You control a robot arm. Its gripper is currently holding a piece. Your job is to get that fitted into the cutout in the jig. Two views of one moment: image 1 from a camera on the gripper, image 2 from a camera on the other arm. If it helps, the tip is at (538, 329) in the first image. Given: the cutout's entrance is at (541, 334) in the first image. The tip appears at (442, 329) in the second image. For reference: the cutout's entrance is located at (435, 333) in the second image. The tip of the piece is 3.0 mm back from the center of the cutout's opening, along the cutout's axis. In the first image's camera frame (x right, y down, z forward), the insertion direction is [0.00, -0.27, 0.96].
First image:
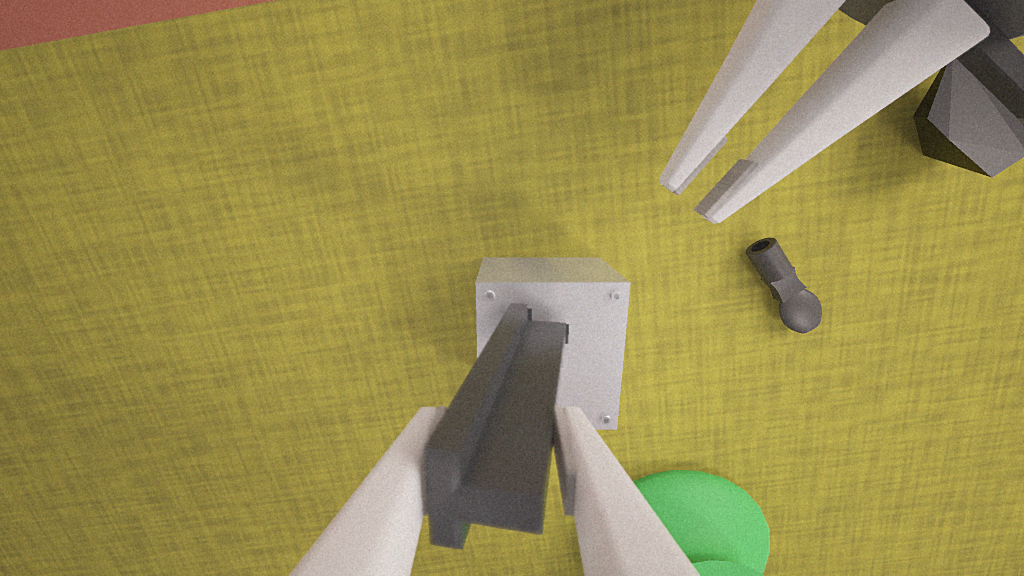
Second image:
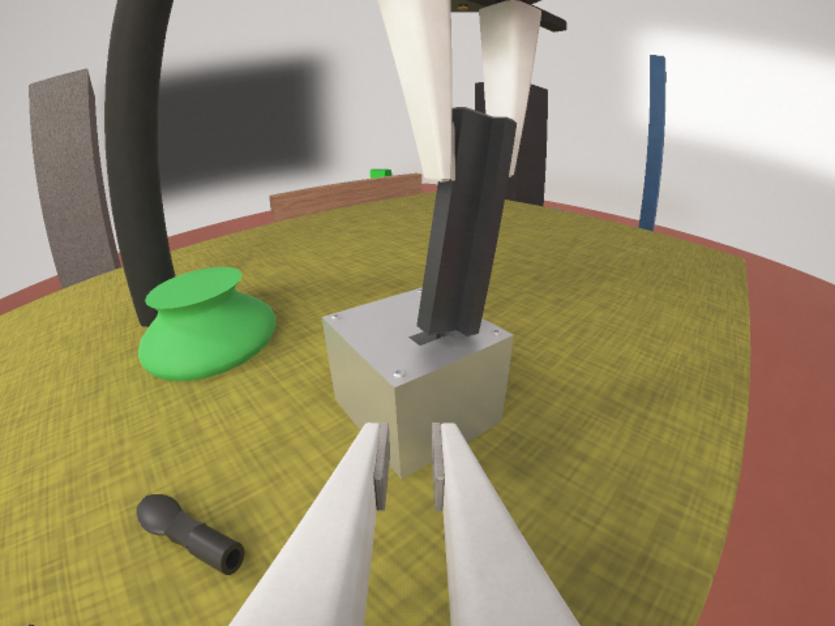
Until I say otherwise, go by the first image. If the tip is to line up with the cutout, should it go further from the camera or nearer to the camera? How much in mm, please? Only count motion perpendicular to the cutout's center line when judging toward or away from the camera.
3.4 mm further
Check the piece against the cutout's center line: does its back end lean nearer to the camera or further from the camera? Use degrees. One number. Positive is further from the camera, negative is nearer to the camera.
-2
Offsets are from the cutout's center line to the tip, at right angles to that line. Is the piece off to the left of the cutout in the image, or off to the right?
It's off to the left.
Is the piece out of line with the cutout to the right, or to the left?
left
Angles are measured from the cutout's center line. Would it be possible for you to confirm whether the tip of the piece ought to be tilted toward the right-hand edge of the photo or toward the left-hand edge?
It ought to be tilted toward the left-hand edge.
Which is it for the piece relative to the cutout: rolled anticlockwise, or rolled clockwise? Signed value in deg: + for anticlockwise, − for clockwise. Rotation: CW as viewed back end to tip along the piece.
0
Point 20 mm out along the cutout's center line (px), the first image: (546, 355)
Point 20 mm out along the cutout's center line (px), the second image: (435, 291)
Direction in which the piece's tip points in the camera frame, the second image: [-0.14, 0.93, 0.35]
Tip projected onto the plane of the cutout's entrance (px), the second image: (442, 335)
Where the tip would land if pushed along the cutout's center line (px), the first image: (537, 327)
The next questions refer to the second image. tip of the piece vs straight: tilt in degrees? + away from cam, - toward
-7°
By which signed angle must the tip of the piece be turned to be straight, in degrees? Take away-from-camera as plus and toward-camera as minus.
+7°
